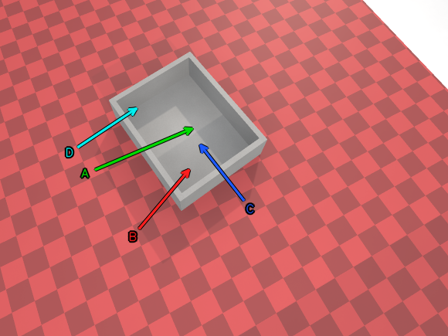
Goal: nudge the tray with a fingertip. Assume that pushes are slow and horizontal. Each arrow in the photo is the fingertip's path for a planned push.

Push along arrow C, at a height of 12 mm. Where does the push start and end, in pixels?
From [243, 200] to [200, 145]

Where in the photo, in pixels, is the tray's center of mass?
[185, 129]

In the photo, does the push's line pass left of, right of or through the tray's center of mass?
Through it

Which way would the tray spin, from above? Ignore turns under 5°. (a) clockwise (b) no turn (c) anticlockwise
b
